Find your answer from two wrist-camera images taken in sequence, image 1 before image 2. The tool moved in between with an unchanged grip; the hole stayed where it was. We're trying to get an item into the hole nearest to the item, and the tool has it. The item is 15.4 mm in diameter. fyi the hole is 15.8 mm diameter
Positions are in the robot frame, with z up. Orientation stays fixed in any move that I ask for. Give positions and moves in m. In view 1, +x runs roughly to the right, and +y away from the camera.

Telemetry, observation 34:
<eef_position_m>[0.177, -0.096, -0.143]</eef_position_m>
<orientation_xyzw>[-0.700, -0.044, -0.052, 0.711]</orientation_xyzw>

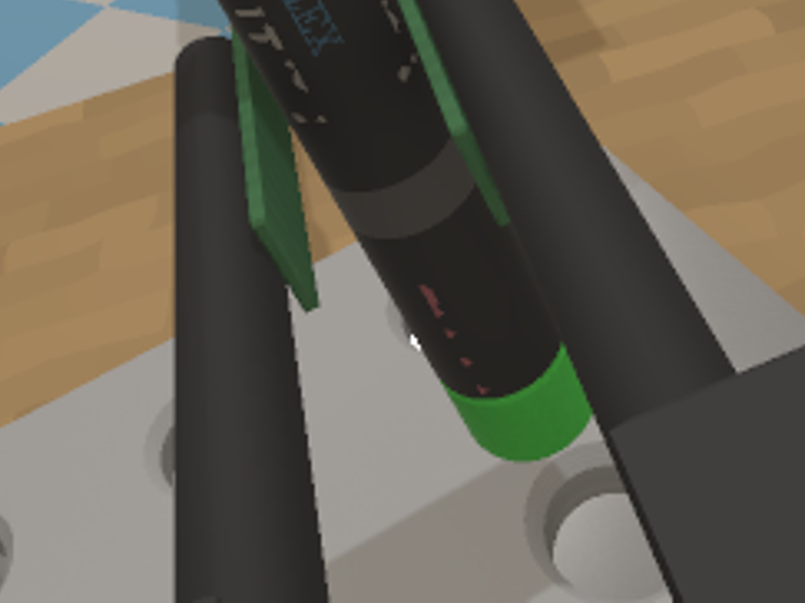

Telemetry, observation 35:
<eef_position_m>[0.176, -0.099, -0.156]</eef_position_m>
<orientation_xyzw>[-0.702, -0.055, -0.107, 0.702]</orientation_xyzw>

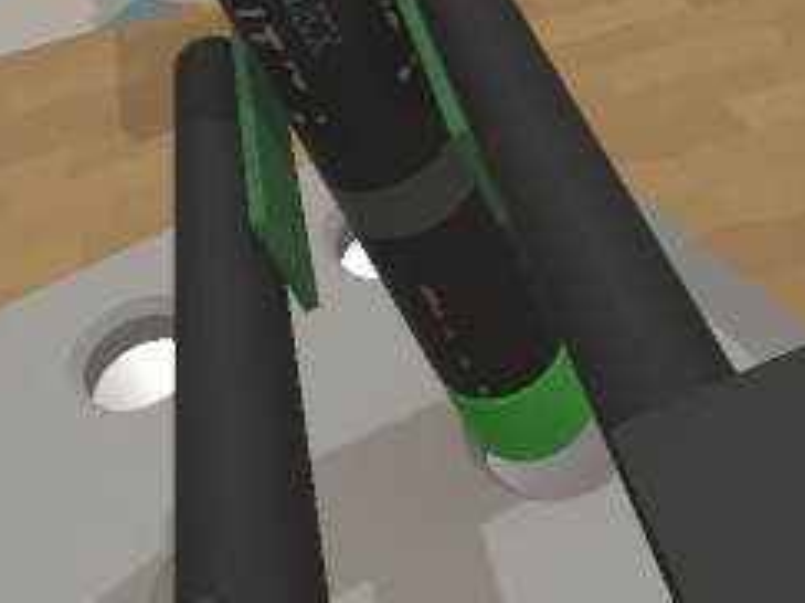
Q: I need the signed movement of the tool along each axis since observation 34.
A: [-0.001, -0.003, -0.013]
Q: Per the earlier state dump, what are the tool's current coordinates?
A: [0.176, -0.099, -0.156]
